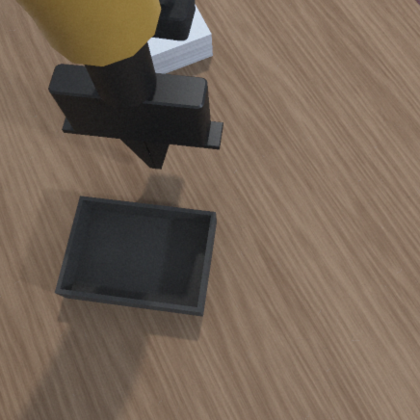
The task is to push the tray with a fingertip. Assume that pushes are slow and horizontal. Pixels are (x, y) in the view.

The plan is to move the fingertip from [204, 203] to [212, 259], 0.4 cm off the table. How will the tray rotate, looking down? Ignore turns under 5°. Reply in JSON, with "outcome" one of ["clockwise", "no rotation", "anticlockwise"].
{"outcome": "clockwise"}
